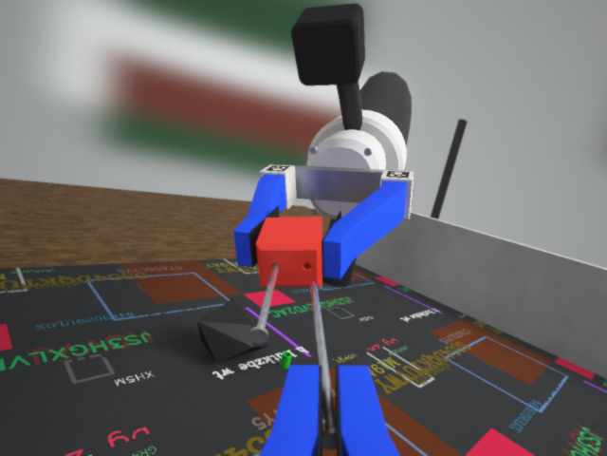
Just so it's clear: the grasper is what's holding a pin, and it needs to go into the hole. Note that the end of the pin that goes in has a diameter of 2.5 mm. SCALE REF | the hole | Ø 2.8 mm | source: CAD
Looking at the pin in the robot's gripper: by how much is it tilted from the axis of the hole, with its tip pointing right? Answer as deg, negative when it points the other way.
-5.7
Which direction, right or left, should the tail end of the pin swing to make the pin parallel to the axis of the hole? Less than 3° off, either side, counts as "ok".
Left
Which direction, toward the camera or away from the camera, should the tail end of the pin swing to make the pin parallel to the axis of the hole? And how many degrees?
Toward, 0.3°
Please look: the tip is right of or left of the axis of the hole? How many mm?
Right, 2.5 mm
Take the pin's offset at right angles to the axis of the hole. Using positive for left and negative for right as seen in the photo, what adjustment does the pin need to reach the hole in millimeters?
+2.5 mm
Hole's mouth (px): (307, 266)
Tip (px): (312, 281)
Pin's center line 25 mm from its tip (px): (318, 328)
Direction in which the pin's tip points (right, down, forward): [-0.05, -0.43, 0.90]
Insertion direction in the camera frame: [0.05, -0.42, 0.91]
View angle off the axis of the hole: 30.2°
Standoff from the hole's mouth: 10.6 mm
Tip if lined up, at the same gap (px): (306, 281)
